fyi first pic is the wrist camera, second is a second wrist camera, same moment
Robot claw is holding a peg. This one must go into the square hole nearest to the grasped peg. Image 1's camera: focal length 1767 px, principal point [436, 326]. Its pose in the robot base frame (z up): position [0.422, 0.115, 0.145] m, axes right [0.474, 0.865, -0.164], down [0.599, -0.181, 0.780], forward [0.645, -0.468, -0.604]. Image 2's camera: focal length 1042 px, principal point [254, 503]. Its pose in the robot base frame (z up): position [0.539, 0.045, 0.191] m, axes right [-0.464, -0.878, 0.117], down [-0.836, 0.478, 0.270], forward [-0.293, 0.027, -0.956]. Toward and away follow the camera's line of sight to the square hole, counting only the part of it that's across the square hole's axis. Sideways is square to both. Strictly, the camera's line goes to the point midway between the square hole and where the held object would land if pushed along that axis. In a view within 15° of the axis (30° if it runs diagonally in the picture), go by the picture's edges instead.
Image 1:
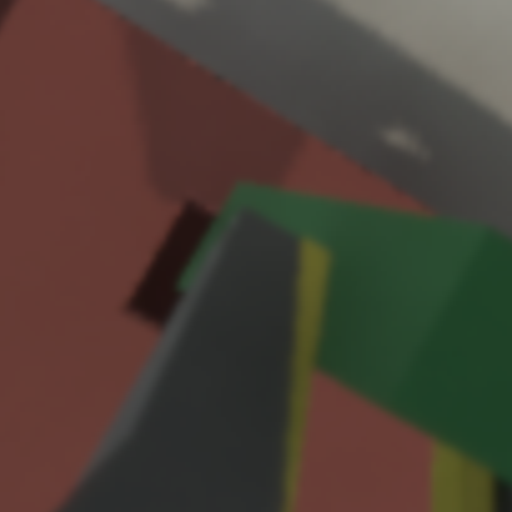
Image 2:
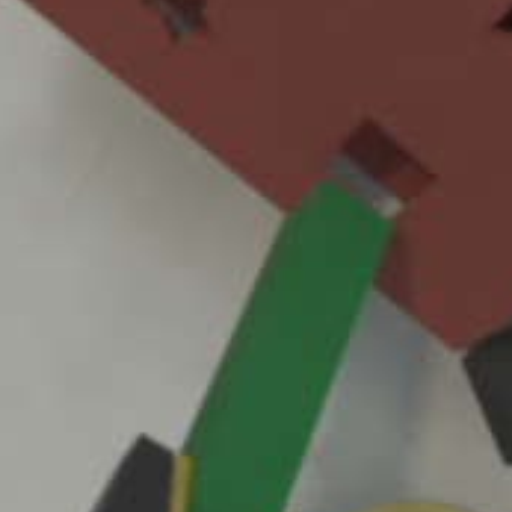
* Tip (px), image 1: [259, 263]
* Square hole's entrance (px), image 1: [211, 284]
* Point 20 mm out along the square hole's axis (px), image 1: [265, 313]
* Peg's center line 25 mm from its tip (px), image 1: [314, 285]
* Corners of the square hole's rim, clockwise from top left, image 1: [189, 197], [295, 259], [232, 368], [125, 309]
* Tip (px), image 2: [336, 220]
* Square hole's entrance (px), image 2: [376, 176]
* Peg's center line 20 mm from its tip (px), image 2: [294, 324]
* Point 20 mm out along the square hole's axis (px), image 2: [325, 267]
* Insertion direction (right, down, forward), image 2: [0.41, -0.78, 0.48]
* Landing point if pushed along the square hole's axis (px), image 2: [356, 186]
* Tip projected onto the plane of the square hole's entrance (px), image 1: [238, 254]
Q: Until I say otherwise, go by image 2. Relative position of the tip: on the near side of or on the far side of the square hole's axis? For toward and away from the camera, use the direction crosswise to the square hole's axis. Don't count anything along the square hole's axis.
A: Far side
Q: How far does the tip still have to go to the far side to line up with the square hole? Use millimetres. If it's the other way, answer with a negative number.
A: -4
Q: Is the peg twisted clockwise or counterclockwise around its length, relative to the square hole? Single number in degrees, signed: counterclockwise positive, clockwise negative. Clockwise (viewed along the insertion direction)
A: 0.0
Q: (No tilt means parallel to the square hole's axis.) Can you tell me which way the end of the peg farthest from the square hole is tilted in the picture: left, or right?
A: Right
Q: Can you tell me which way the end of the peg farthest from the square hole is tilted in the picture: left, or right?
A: Right
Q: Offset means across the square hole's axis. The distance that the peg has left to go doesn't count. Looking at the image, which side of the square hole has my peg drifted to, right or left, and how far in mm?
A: Left, 2 mm
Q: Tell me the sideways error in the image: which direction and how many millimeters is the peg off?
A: Left, 2 mm
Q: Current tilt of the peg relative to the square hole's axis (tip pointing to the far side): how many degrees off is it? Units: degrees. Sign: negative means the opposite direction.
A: -1.3
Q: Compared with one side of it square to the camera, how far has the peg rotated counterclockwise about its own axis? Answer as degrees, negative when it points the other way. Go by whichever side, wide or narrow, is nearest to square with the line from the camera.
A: -17.8
